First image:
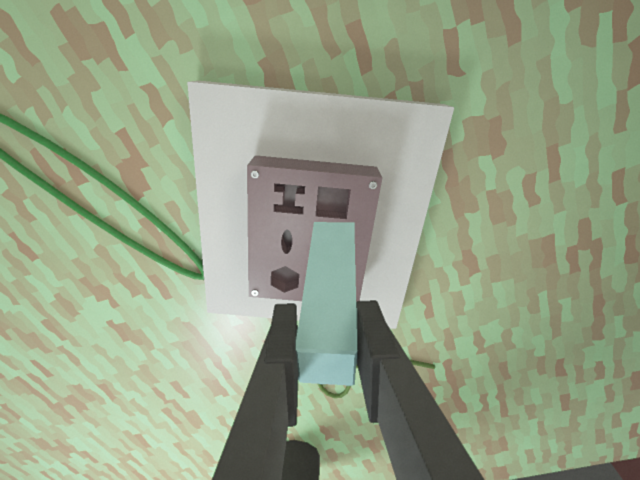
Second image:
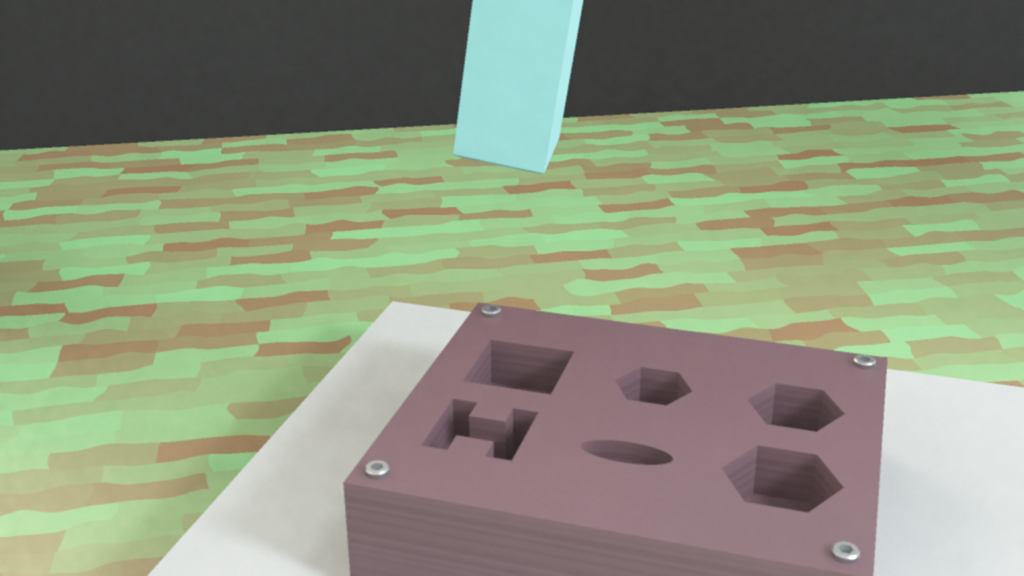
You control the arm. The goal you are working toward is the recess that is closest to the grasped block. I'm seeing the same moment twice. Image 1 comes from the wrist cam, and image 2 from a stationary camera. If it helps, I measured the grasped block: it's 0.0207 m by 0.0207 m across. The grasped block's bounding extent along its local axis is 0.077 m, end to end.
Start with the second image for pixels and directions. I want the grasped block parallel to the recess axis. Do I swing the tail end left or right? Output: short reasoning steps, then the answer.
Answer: Tip at (507, 149)
30 mm back along its center line: (526, 23)
If it were straight, that would be at (506, 18)
The difference has a component of 19.8 px right
At about 4.61 px/mm, that's 19.8 / 4.61 = 4.3 mm
Its tail end leans asin(4.3 / 30) = 8° that way, so its tip points left
Answer: left
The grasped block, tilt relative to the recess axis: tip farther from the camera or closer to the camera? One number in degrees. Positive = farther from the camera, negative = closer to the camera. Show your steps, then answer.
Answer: If it were straight, the grasped block would be seen about 71° from end-on
It's seen about 66° from end-on
Its tail end leans 71 - 66 = 5° closer to the camera, so its tip points farther from the camera
Answer: 5
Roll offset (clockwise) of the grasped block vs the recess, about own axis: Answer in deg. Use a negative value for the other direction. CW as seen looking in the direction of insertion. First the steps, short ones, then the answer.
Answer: Across its tip, its midline runs from (467, 141) to (547, 158)
Matched to the recess, that would run from (468, 139) to (546, 159)
So it's rolled about 6° counterclockwise
Answer: -6
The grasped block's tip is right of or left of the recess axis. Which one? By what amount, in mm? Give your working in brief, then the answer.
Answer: Tip at (507, 149), recess at (519, 366)
Gap along the axis ≈ 56.5 mm
Pushed straight in, it lands at (508, 365)
Its miss has a component of 11.4 px left
Scale that way ≈ 4.03 px/mm
Offset = 11.4 / 4.03 = 2.8 mm
Answer: 2.8 mm left
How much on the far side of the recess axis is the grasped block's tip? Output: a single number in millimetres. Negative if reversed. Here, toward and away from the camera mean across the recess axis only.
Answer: 0.2
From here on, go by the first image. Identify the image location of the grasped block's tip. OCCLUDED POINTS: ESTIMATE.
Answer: (334, 237)
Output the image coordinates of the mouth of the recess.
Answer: (332, 203)
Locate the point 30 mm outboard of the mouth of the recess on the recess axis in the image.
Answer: (333, 221)
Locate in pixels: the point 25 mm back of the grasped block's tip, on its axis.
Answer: (332, 268)
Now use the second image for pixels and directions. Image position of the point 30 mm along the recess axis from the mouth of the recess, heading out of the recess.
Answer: (519, 255)
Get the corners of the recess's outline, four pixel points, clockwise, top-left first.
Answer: (490, 339), (574, 351), (550, 394), (462, 381)
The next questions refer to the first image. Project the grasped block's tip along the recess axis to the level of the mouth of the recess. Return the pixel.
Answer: (332, 199)
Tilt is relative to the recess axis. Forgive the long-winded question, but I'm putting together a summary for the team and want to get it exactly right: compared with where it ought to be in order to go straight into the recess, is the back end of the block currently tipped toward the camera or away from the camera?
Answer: Away
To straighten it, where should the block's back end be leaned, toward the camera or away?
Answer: It should be leaned toward the camera.
